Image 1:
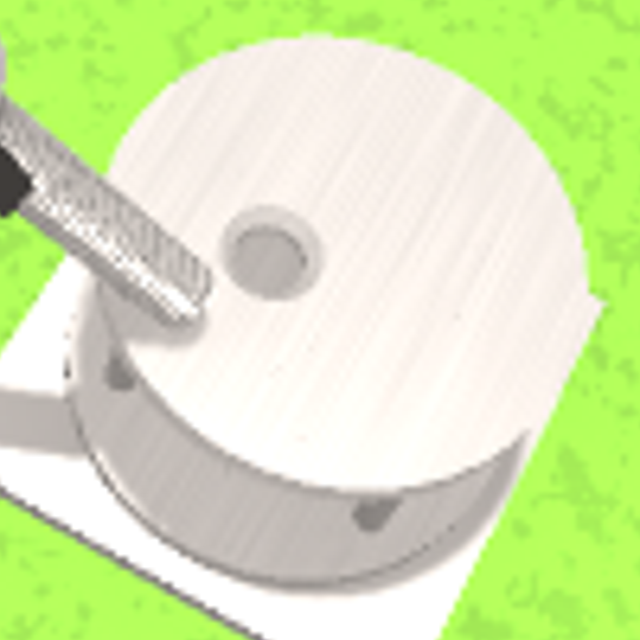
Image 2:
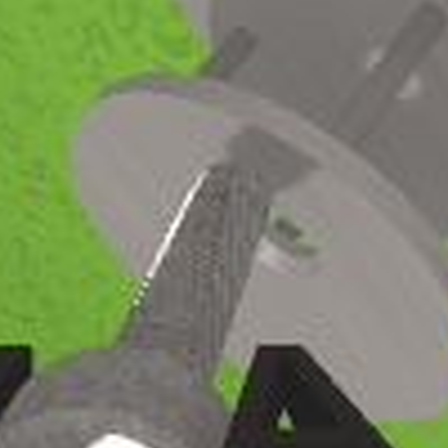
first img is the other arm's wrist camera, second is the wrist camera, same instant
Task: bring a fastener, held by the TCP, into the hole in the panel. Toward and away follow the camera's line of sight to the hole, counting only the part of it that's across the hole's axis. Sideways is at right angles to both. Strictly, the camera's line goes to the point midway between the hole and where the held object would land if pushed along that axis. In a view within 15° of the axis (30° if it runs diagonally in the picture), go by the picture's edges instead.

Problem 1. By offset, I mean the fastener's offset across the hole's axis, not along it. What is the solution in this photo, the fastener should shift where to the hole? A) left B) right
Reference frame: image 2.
B
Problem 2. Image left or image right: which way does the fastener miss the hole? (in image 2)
Image left
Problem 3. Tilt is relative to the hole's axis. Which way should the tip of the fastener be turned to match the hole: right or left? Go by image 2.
Right
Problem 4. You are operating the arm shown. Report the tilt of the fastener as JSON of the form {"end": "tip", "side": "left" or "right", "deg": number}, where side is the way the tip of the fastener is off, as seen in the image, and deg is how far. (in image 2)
{"end": "tip", "side": "left", "deg": 7}
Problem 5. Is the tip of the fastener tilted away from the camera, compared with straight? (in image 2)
Yes
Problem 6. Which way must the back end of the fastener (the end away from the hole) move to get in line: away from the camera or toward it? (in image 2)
Away from the camera
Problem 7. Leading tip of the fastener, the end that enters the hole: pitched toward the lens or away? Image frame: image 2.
Away
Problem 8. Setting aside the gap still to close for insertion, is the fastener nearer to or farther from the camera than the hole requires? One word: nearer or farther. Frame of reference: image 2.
nearer
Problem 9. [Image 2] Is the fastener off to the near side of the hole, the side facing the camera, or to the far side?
near
